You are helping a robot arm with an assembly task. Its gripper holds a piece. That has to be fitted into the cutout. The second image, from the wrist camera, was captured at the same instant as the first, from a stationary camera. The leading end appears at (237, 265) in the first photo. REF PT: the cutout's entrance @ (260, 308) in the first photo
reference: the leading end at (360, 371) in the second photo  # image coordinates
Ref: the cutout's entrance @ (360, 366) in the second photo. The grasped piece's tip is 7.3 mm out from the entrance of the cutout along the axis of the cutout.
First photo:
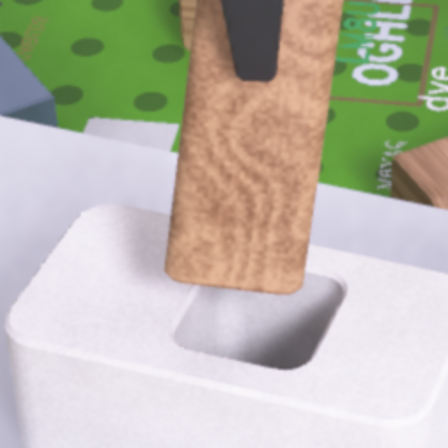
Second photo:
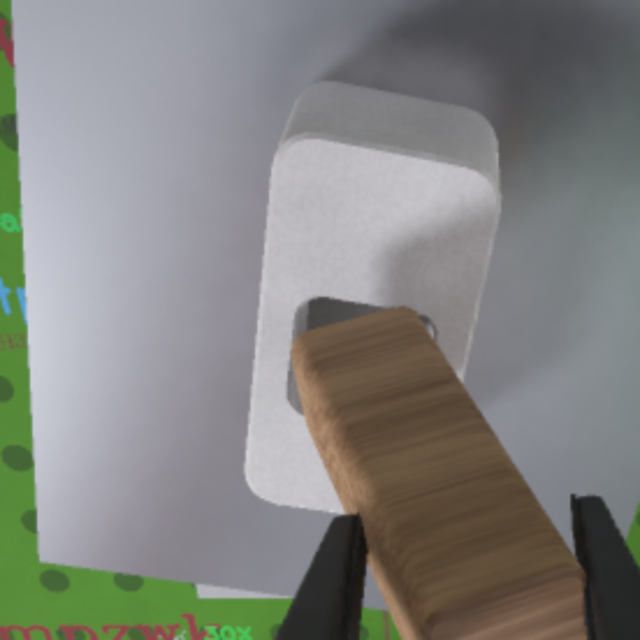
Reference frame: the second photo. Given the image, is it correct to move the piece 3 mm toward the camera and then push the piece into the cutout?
No. That move goes the wrong way. Tilt the piece's tail end 21.1° left, pivoting on its leading end. Turn it 16.4° clockwise, as seen from its tail end. Shift the piece 3 mm away from the camera. Then guide it straight in.
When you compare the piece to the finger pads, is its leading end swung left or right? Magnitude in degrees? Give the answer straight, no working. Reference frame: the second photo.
left, 19.9°
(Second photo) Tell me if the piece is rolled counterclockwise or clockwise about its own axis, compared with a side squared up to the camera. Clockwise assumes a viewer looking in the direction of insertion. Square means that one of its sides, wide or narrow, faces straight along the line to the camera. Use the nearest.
clockwise
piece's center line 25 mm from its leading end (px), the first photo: (258, 98)
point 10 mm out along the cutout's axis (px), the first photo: (258, 256)
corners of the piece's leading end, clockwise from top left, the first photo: (181, 235), (301, 250), (295, 296), (167, 281)
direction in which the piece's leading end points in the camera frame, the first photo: [-0.17, 0.95, 0.25]
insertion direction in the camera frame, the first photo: [-0.08, 0.82, 0.57]
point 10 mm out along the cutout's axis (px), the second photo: (355, 399)
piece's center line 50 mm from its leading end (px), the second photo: (486, 603)
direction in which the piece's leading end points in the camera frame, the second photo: [-0.36, -0.63, 0.69]
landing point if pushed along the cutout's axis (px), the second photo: (364, 347)
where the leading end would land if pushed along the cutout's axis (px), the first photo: (238, 303)
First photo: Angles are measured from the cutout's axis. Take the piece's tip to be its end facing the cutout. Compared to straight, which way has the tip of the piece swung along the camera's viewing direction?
Toward the camera
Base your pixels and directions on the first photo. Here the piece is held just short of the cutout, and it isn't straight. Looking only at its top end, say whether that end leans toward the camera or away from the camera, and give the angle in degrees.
Away from the camera, 19.2°
